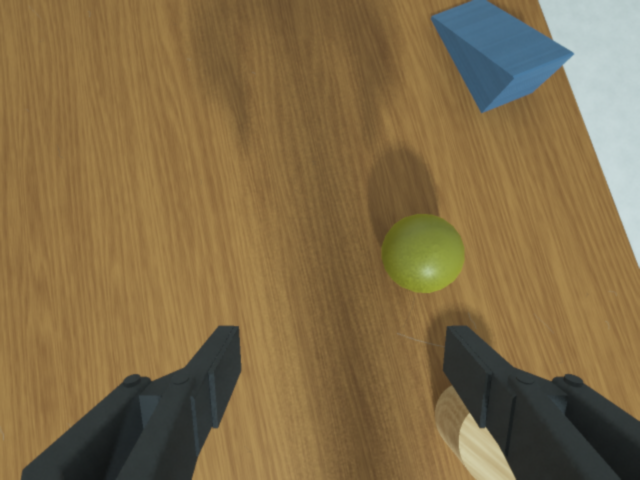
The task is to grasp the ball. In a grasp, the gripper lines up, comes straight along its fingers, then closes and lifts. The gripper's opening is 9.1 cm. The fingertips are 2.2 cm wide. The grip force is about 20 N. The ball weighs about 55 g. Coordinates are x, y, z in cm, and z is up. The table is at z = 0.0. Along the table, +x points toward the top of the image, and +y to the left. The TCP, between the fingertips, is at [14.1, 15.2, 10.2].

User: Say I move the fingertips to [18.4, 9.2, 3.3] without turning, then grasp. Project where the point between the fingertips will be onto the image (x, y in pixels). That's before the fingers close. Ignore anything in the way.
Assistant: [421, 263]

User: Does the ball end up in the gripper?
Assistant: Yes

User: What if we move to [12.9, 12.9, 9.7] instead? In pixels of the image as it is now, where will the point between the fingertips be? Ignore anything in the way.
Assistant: [391, 373]

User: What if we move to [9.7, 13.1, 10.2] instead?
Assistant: [391, 457]

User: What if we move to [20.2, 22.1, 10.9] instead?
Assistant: [190, 213]

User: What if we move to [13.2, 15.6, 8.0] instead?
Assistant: [330, 358]
